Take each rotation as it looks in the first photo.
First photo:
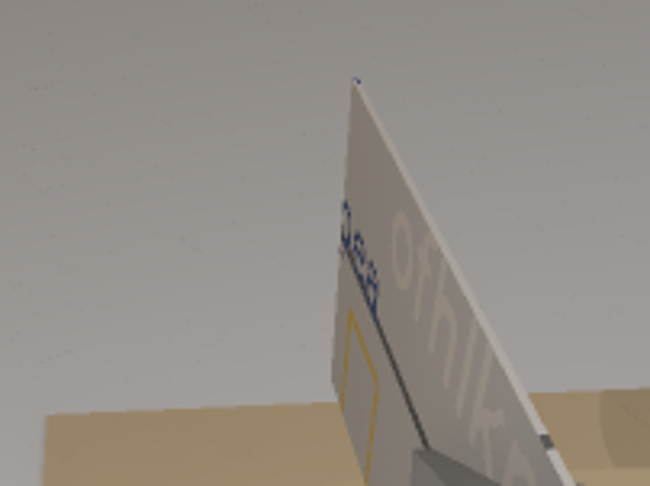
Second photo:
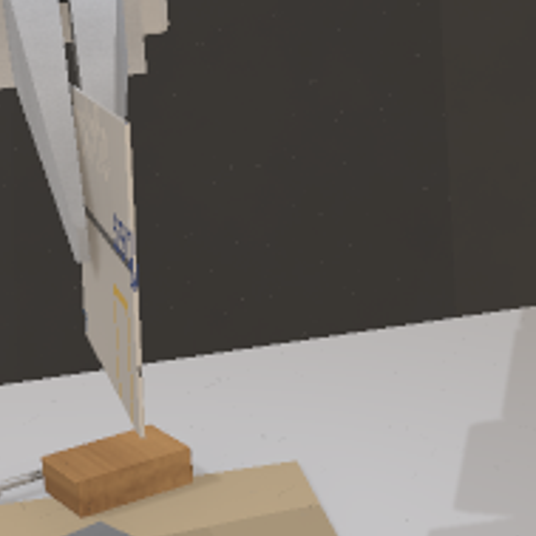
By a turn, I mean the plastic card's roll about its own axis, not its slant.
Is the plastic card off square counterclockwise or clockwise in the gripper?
counterclockwise

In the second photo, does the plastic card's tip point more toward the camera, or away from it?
toward
